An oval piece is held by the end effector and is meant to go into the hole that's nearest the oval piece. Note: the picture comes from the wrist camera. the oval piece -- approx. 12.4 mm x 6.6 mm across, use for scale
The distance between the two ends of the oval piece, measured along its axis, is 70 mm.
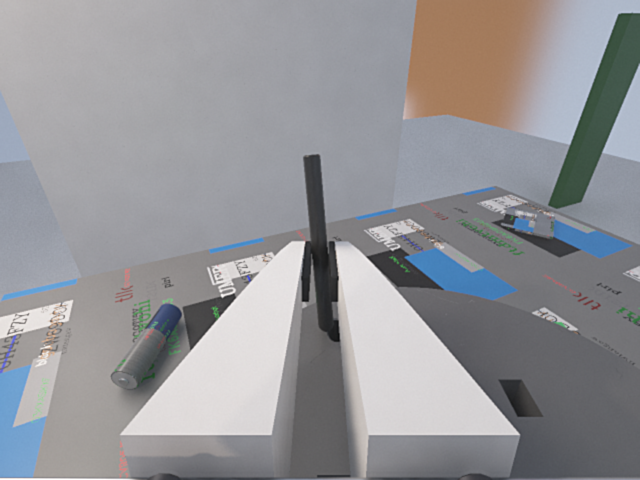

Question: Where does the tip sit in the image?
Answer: (326, 325)

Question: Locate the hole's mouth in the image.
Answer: (335, 329)

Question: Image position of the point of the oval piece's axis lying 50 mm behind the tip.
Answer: (316, 207)

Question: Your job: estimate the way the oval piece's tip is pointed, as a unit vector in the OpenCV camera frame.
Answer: [0.08, 0.97, 0.24]

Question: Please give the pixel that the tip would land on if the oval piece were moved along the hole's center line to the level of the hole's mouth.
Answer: (326, 329)

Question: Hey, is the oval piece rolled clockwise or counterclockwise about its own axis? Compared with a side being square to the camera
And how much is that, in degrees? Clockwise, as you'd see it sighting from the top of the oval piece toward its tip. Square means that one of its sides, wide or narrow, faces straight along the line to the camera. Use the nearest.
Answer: clockwise, 2 deg

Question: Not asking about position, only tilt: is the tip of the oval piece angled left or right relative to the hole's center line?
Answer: right

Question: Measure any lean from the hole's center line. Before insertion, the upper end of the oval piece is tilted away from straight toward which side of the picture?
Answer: Left

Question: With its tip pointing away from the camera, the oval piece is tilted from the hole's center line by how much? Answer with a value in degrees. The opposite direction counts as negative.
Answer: -16

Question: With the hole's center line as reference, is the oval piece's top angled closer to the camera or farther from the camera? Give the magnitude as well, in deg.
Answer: farther, 16 deg
